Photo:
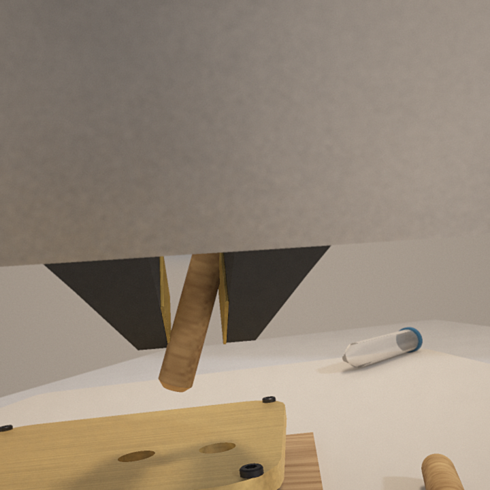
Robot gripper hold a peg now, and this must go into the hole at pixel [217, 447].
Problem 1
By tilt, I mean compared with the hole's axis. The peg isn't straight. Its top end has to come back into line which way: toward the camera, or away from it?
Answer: away
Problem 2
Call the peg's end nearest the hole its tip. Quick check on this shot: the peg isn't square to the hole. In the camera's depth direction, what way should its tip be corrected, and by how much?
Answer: Toward the camera, 5°
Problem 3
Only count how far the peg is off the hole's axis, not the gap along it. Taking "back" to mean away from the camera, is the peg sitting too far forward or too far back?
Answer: too far forward
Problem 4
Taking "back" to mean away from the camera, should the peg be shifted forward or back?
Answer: back
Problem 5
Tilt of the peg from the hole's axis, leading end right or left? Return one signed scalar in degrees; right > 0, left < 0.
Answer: -21
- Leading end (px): [173, 388]
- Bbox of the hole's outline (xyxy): [198, 442, 235, 453]
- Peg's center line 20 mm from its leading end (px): [196, 302]
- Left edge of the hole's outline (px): [198, 450]
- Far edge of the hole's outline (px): [216, 443]
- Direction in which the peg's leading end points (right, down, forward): [-0.25, 0.96, -0.09]
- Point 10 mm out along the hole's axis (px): [212, 404]
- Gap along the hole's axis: 16 mm
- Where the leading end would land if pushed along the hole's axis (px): [180, 460]
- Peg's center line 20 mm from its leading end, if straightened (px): [164, 300]
